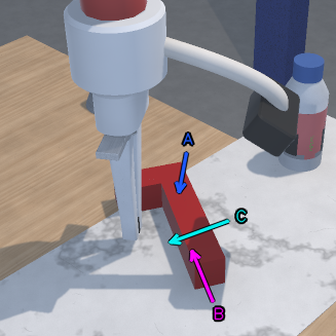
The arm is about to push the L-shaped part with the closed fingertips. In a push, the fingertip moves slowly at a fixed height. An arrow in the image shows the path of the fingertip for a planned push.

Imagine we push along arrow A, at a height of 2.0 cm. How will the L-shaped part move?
It slides along with almost no turn.
